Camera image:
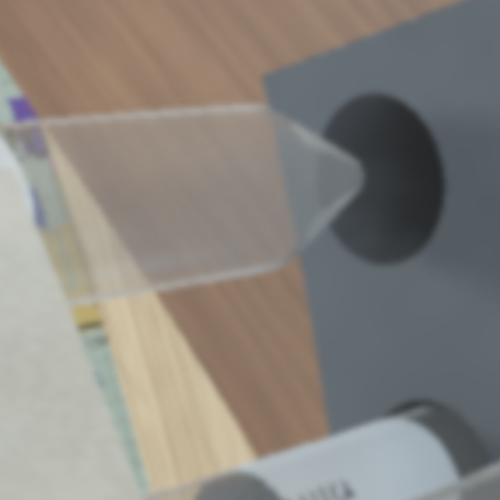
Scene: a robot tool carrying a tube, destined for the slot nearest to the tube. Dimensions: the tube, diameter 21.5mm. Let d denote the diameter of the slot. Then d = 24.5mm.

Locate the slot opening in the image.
[377, 179]
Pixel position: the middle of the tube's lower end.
[348, 176]
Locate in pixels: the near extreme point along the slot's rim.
[444, 170]
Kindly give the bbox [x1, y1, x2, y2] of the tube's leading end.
[334, 156, 363, 195]
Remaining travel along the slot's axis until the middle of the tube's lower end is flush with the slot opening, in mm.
6.1 mm
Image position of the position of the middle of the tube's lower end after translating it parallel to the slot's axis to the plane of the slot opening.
[375, 172]
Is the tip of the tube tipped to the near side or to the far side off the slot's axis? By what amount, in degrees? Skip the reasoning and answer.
0°
